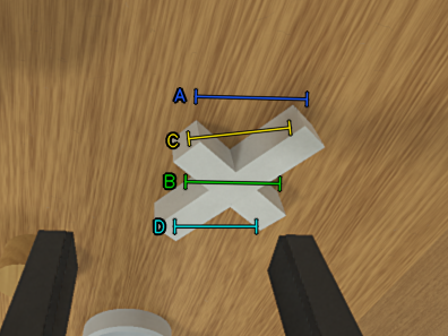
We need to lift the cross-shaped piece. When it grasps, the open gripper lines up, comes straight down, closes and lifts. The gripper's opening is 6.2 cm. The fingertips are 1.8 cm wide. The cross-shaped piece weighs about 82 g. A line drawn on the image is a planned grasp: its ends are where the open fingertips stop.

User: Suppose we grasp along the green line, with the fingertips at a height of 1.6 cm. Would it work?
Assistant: Yes.
